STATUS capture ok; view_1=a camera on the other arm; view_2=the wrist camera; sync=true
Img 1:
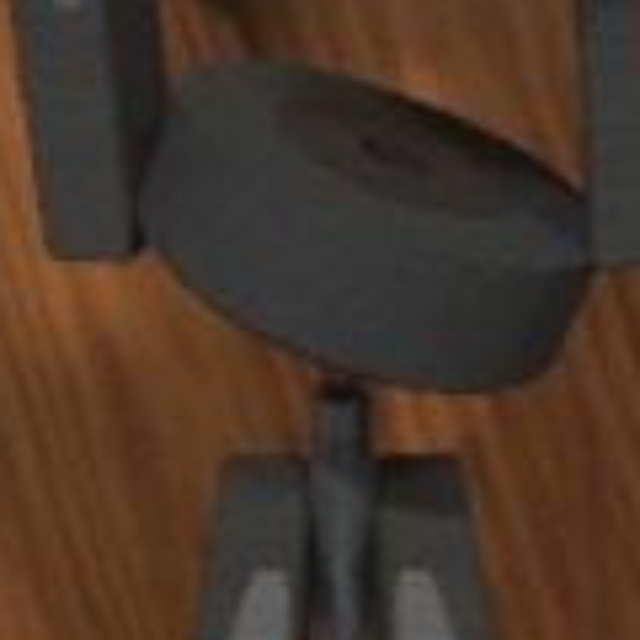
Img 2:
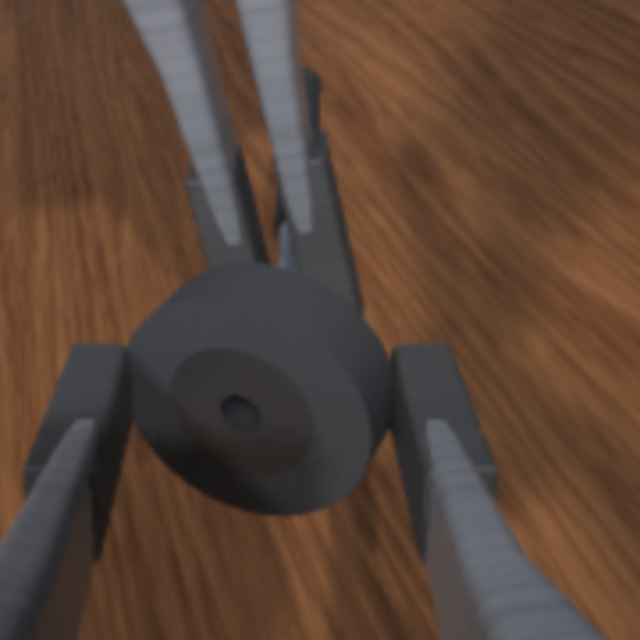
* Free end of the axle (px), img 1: [342, 376]
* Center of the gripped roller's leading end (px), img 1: [347, 277]
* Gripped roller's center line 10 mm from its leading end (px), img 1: [387, 179]
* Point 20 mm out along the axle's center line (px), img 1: [342, 172]
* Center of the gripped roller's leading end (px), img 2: [274, 371]
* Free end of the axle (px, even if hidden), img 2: [286, 352]
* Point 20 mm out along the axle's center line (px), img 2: [281, 424]
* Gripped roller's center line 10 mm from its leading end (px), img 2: [247, 405]
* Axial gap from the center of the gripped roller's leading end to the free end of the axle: 11.4 mm
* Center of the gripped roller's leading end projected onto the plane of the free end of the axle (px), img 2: [278, 332]
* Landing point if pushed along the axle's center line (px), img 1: [347, 393]
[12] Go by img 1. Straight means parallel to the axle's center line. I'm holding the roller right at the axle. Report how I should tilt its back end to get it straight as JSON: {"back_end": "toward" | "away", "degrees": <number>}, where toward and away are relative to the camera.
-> {"back_end": "away", "degrees": 5}
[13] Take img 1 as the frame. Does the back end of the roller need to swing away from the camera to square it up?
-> Yes
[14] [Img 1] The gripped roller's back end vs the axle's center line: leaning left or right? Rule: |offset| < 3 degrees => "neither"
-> Right
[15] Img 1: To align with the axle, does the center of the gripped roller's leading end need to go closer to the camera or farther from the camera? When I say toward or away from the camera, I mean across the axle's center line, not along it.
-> Farther
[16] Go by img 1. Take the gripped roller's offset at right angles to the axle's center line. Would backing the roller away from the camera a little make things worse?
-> No
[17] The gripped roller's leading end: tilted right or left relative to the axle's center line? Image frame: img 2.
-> Right
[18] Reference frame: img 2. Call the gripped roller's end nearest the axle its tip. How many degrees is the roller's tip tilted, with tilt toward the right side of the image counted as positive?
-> 21°
